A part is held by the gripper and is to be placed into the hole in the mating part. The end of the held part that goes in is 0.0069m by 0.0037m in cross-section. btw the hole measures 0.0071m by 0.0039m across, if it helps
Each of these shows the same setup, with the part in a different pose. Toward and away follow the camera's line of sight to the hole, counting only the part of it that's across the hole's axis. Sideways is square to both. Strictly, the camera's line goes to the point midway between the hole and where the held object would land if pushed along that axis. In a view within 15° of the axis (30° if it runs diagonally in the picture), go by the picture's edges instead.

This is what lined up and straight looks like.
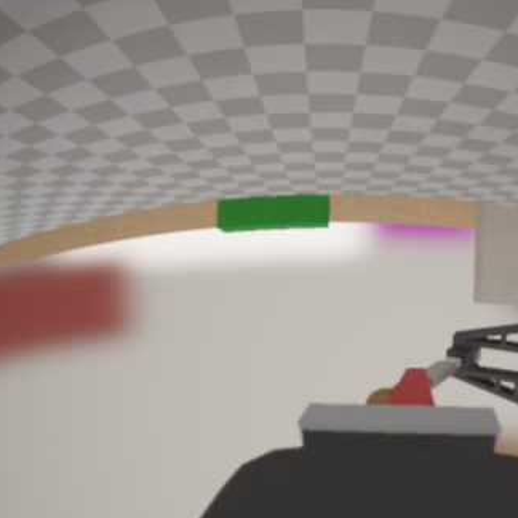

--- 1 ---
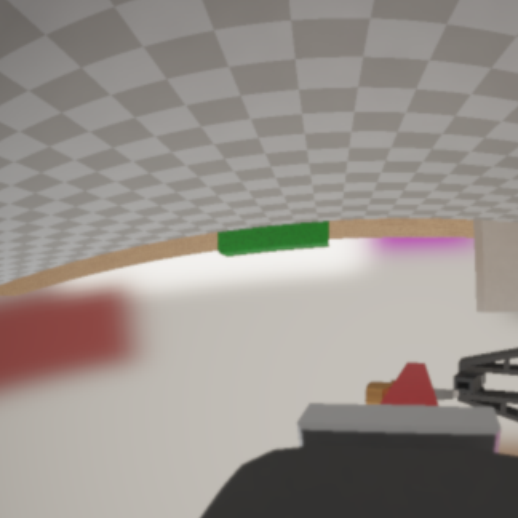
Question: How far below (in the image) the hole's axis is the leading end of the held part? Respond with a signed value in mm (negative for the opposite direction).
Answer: 0.9
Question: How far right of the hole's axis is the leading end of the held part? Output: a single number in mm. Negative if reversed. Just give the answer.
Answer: -1.7

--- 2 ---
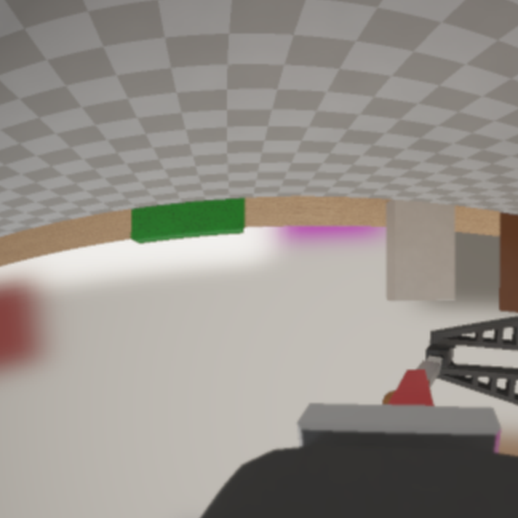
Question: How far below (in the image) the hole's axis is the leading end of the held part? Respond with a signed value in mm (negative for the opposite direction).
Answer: 0.0
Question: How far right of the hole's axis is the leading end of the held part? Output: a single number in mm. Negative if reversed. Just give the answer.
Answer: 0.0

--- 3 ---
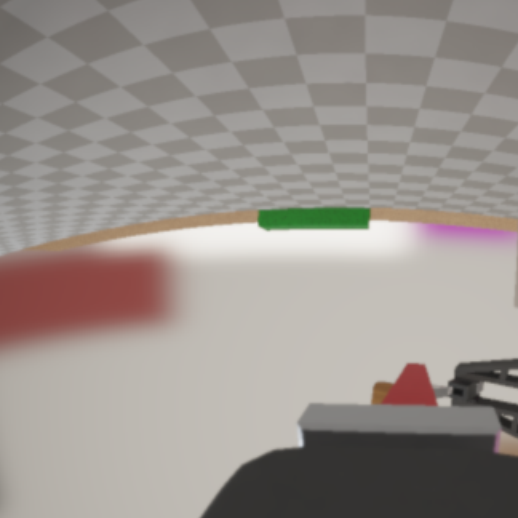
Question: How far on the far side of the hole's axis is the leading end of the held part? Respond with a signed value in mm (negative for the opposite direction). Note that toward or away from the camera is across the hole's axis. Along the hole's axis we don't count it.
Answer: 0.9
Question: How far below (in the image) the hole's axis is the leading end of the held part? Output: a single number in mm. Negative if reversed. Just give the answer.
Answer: -4.3

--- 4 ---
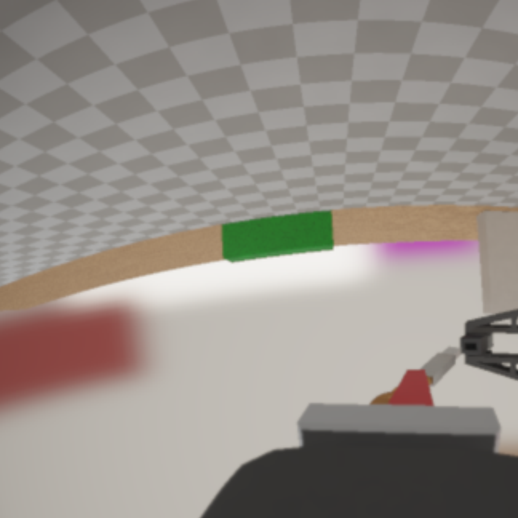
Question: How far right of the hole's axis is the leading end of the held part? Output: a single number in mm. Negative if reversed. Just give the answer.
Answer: -4.4

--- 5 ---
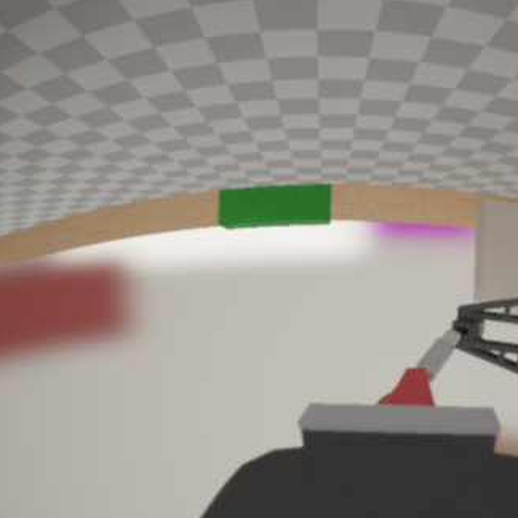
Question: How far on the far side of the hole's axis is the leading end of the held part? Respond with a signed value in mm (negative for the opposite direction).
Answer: -1.5
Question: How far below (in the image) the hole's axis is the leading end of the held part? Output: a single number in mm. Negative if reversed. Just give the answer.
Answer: -0.7

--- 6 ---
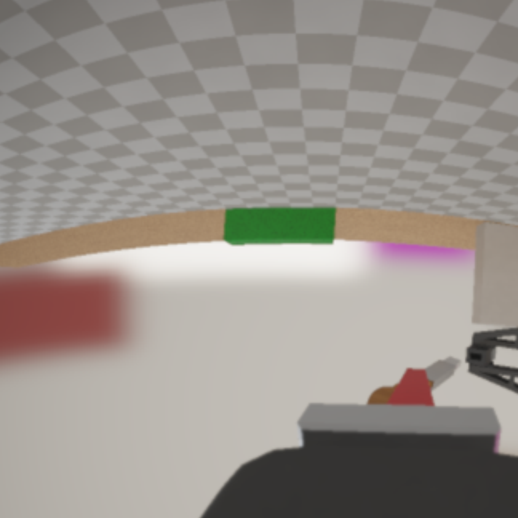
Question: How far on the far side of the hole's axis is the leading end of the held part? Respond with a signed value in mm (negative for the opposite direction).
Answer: 1.1
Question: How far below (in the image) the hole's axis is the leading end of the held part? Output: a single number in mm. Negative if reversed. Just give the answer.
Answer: -3.4

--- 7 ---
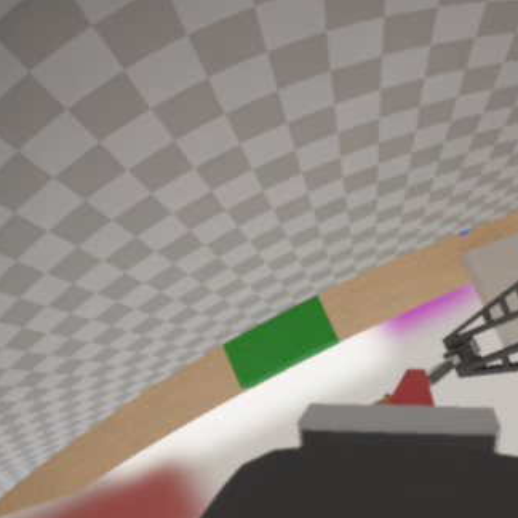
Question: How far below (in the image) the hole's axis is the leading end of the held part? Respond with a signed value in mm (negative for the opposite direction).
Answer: 0.1
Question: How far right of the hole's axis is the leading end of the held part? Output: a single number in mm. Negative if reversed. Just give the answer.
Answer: 0.0
